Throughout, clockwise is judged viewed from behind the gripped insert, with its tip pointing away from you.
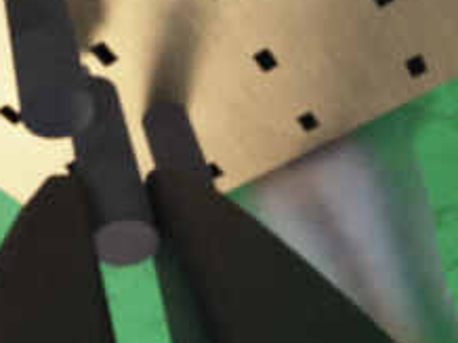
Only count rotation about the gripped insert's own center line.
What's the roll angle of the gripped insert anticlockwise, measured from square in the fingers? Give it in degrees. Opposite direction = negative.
25
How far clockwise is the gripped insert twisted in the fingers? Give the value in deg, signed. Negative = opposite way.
-25
